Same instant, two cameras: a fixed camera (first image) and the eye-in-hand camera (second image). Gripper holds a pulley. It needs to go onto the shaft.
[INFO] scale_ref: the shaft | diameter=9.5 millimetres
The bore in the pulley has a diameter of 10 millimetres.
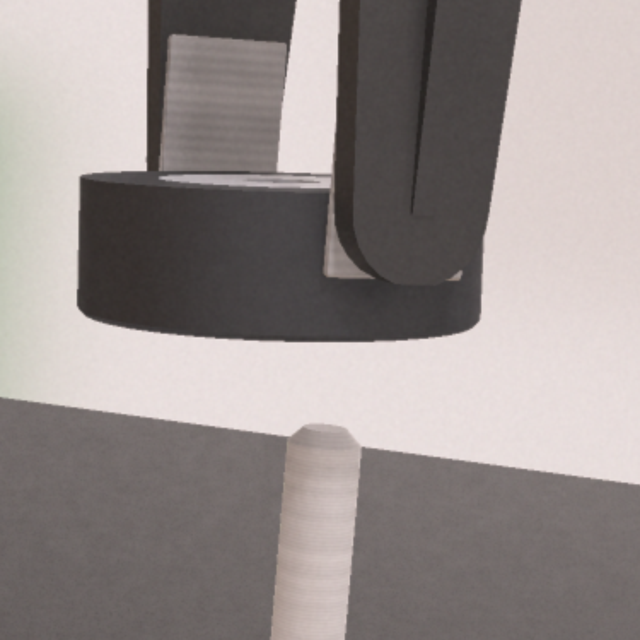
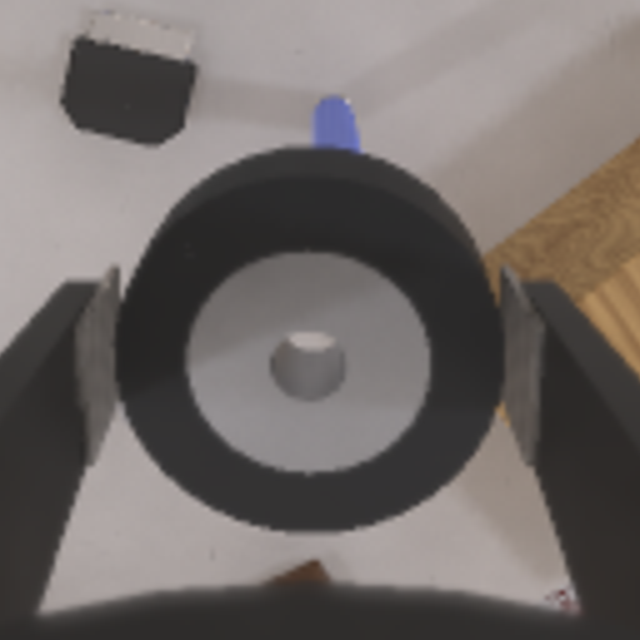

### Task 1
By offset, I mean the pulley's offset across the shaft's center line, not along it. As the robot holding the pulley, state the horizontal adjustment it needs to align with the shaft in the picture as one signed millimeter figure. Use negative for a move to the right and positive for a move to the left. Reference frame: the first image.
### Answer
-7 mm

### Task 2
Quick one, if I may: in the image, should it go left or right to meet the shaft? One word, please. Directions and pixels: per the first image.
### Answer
right

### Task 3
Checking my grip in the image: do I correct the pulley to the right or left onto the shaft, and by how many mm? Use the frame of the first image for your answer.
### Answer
Right, 7 mm

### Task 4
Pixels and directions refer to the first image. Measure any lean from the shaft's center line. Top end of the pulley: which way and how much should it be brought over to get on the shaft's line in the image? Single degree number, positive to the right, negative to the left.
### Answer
3°

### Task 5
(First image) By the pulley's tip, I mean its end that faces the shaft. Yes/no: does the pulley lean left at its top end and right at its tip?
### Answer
yes

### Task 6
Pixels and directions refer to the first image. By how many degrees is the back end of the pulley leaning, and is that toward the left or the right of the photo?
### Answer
3°, toward the left.

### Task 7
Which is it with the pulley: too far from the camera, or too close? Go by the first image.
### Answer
Too far from the camera, 3 mm.

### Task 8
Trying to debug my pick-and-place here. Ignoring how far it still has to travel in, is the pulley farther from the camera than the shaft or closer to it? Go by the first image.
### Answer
Farther
